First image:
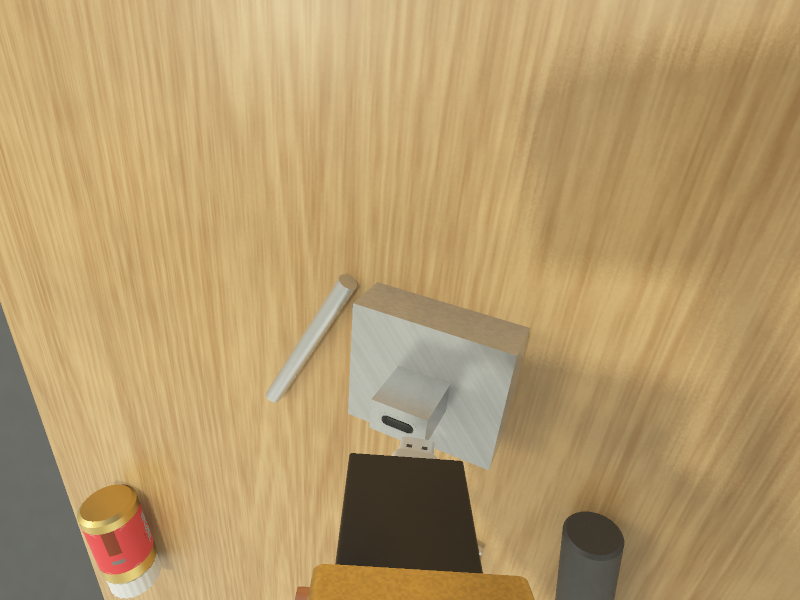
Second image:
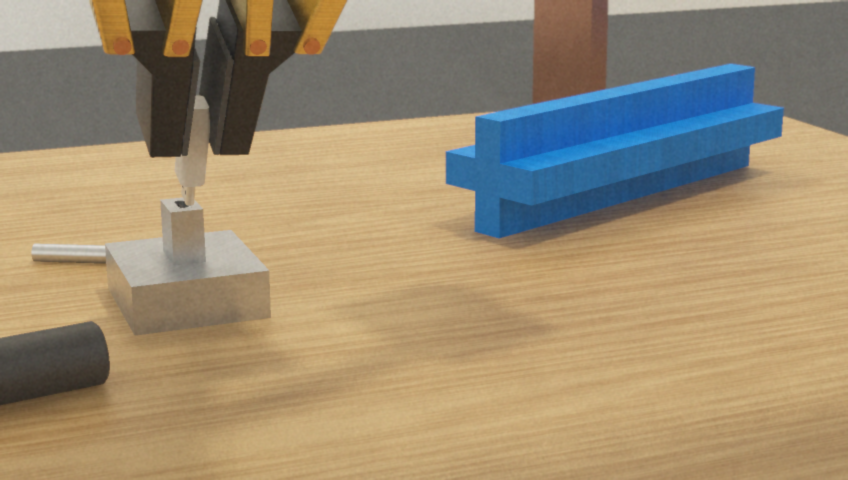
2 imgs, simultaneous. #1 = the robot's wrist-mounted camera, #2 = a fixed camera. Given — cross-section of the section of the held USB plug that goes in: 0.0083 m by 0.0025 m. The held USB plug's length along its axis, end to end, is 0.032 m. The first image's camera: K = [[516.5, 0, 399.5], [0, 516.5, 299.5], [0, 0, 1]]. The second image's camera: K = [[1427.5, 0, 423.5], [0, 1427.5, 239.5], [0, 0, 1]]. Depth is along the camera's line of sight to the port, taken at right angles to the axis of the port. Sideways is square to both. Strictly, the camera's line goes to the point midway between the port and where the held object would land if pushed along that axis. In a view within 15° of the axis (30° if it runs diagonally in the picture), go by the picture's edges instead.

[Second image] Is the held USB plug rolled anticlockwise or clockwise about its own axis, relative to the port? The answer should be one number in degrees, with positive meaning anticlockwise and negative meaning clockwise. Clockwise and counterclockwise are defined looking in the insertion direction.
1
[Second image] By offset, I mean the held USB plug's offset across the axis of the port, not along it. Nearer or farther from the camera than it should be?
nearer
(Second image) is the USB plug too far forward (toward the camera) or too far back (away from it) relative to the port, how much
too far forward, 6.8 mm
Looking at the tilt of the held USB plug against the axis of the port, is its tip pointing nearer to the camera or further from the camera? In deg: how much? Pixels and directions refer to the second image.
Further, 16 degrees
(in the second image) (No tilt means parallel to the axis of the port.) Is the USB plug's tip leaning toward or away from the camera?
It's leaning away from the camera.
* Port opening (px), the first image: (397, 424)
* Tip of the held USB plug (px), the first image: (417, 441)
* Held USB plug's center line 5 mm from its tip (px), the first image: (415, 456)
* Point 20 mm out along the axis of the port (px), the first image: (358, 480)
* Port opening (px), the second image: (181, 204)
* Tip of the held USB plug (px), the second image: (187, 199)
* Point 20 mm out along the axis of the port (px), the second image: (177, 138)
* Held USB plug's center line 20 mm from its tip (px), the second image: (193, 138)
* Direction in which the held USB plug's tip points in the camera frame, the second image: [-0.16, 0.85, 0.51]
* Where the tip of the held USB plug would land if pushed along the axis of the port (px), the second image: (188, 209)
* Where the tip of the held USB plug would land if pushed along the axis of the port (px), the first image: (423, 433)
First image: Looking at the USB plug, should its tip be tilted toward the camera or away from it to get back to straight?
toward
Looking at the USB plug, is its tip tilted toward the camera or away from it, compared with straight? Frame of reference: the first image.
away
